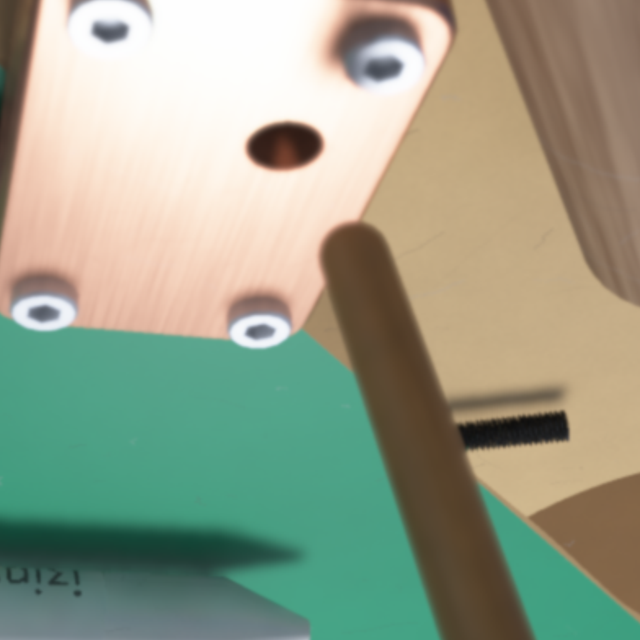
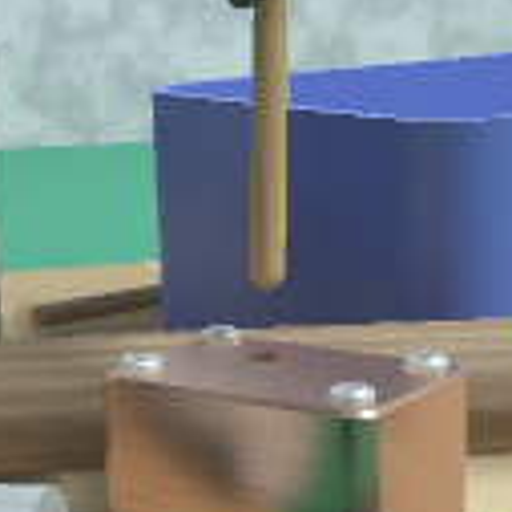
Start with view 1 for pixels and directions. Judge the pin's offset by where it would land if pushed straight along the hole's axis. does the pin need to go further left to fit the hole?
yes
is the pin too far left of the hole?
no
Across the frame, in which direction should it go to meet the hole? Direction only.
left
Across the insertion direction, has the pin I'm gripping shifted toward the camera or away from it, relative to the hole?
It has shifted toward the camera.
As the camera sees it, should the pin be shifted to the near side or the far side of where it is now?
the far side
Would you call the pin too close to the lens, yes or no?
Yes
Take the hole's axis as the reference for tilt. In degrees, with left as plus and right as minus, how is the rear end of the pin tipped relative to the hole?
-10°
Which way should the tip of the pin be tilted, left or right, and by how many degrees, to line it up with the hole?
Right, 10 degrees
